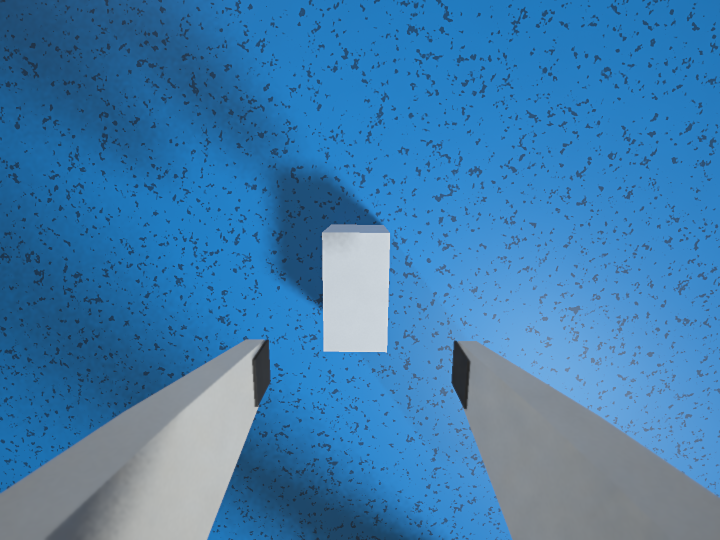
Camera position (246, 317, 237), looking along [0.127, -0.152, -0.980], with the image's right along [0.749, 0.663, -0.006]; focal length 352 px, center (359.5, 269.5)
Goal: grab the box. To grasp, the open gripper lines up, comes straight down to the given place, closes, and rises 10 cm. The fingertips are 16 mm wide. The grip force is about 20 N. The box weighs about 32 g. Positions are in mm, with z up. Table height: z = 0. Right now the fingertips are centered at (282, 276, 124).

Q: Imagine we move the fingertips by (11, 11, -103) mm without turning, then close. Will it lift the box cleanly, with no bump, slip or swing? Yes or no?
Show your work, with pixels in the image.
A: Open fingertips: (335, 286) and (435, 286)
Their height above the table: 21 mm
Way in: a finger hits the box at (329, 288).
Answer: No

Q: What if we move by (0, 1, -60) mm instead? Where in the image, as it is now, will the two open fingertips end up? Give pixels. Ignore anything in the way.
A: (300, 306) and (423, 307)

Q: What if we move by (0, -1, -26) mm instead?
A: (283, 334) and (434, 335)

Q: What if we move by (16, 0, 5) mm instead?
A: (303, 395) and (489, 397)

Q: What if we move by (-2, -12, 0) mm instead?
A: (244, 380) and (424, 381)

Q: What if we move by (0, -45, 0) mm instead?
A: (192, 446) and (365, 447)

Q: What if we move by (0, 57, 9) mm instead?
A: (383, 239) and (597, 241)
